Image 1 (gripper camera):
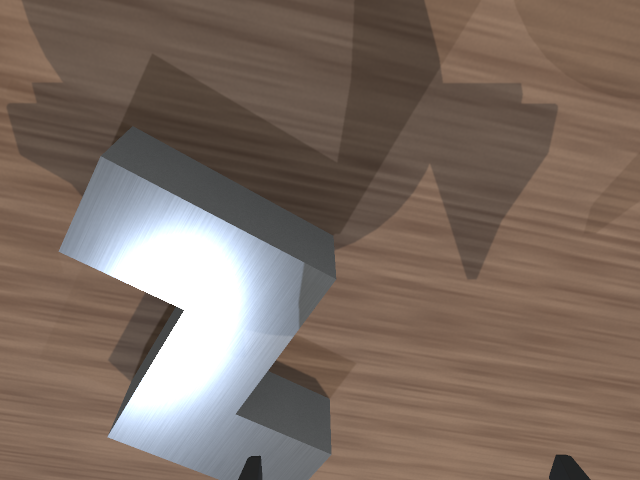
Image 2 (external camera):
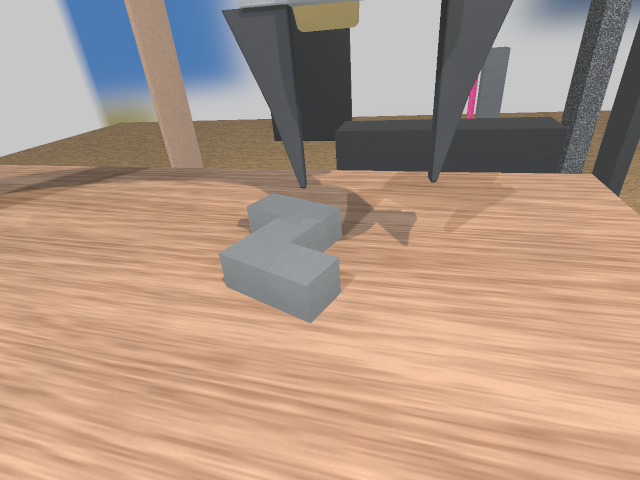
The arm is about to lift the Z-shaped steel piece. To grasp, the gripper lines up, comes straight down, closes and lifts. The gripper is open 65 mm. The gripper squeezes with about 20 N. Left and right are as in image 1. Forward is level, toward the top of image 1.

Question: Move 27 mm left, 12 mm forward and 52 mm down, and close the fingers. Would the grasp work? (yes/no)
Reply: no

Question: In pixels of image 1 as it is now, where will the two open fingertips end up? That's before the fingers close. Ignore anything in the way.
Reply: (185, 293) and (402, 292)

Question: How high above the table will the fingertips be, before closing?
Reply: -2 mm
